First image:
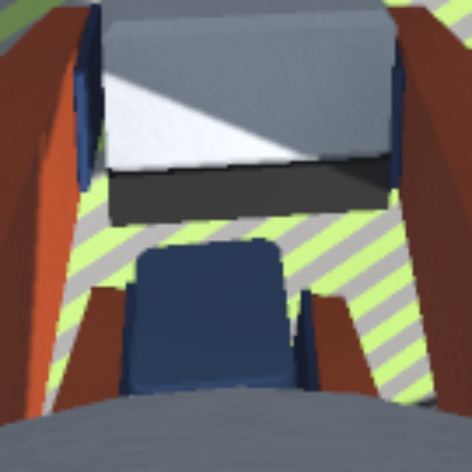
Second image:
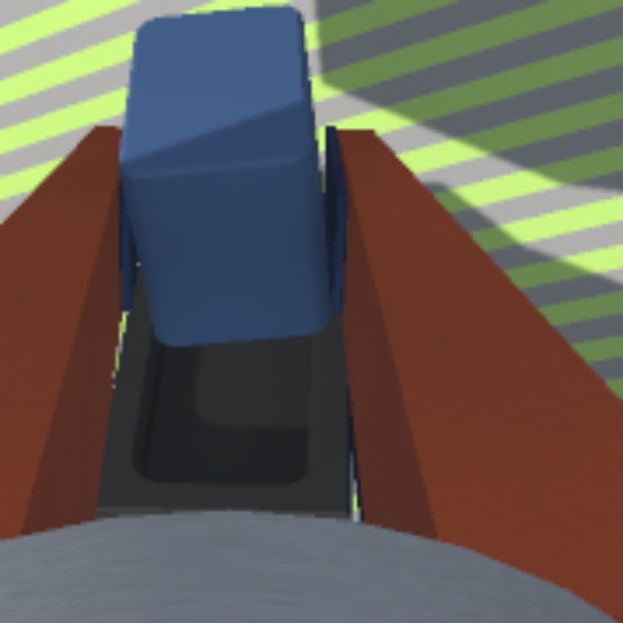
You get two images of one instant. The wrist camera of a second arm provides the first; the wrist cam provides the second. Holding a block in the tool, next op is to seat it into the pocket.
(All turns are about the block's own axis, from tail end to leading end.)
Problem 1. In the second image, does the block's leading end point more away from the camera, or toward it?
away
